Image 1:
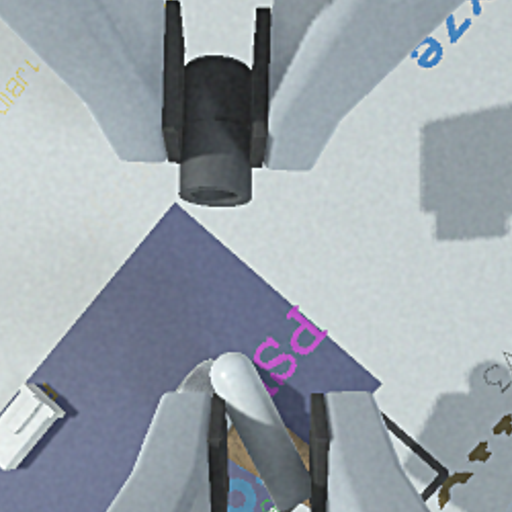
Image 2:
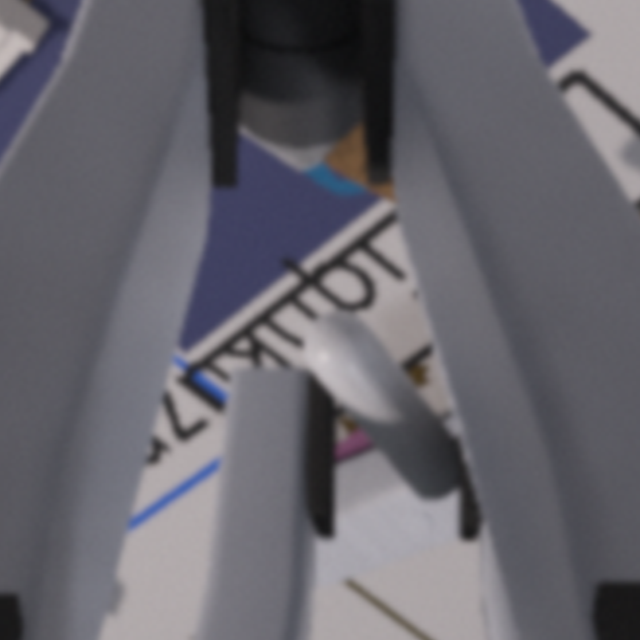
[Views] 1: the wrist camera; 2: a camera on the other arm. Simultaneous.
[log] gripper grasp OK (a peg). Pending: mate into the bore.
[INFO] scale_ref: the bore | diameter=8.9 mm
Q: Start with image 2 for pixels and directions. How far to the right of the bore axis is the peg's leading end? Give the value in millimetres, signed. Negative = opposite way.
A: 2.2

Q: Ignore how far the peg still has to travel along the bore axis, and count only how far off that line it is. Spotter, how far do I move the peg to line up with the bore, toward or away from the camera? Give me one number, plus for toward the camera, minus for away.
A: -2.0 mm

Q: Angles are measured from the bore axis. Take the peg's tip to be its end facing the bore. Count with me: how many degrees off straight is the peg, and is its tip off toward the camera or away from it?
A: 2.7 degrees, toward the camera.

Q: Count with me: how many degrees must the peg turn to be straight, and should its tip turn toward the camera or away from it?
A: 2.7 degrees, away from the camera.
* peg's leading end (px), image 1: x=222, y=354
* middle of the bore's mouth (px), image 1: x=215, y=197
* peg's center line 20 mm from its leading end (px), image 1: x=271, y=450
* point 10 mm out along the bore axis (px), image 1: x=213, y=250
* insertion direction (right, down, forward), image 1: [0.03, -1.00, 0.00]
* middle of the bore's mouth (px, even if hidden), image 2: x=300, y=110
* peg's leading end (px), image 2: x=322, y=324
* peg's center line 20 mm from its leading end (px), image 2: x=400, y=422
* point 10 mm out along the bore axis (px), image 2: x=301, y=182
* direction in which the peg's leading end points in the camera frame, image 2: [-0.49, -0.71, -0.51]
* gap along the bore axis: 29.7 mm
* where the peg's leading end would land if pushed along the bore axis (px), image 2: x=321, y=120
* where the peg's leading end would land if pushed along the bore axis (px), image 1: x=227, y=194
